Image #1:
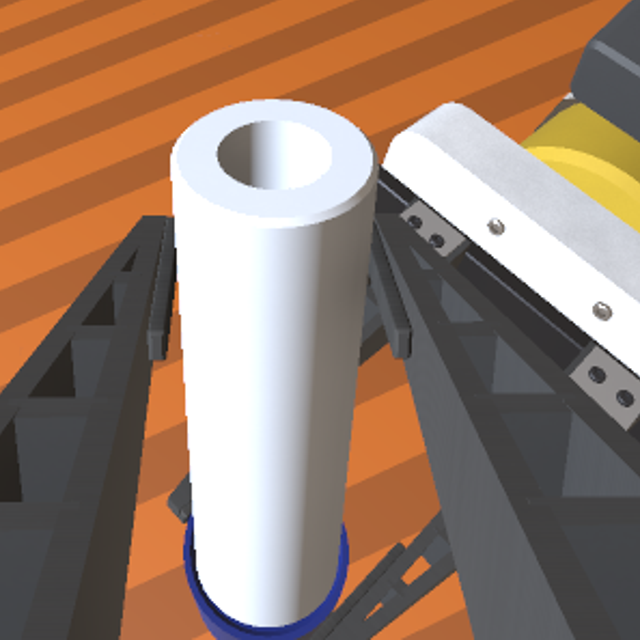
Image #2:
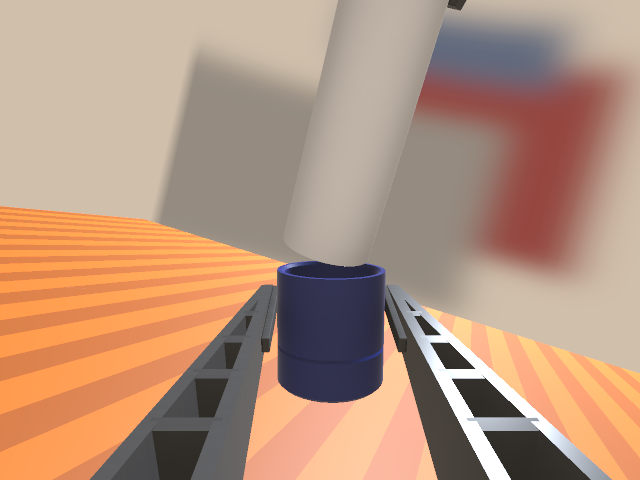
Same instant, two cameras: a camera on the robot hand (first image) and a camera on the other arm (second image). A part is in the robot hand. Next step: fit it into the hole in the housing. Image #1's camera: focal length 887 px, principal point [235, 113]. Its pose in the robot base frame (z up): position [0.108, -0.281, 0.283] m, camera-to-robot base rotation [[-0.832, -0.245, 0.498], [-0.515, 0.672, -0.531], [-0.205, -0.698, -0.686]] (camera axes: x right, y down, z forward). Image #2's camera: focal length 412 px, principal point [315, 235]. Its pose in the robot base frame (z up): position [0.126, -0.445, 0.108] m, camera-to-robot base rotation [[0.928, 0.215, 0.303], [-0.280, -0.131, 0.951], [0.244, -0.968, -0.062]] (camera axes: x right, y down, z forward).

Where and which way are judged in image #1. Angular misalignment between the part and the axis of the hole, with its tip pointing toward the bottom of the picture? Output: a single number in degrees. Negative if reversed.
19
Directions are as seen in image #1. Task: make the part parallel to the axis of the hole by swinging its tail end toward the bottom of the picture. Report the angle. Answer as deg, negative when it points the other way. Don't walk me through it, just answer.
19
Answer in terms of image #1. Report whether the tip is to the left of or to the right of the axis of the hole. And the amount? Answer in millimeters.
0 mm
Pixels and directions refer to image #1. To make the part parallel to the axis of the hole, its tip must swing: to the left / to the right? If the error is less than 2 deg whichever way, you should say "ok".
ok
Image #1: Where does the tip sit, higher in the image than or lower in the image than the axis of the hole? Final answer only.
lower
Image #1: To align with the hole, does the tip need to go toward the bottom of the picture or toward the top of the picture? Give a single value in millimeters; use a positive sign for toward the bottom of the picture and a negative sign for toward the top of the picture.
-2
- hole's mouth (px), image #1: [265, 548]
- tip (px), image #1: [266, 553]
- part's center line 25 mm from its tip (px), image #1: [268, 479]
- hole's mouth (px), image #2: [331, 268]
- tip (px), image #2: [325, 246]
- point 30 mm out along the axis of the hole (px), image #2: [332, 174]
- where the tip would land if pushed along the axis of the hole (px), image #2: [325, 267]
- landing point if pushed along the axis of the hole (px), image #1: [266, 560]
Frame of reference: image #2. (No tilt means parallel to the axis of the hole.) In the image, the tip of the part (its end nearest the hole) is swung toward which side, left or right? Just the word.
left
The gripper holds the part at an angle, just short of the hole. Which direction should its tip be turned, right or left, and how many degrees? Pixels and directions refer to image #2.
Right, 14 degrees
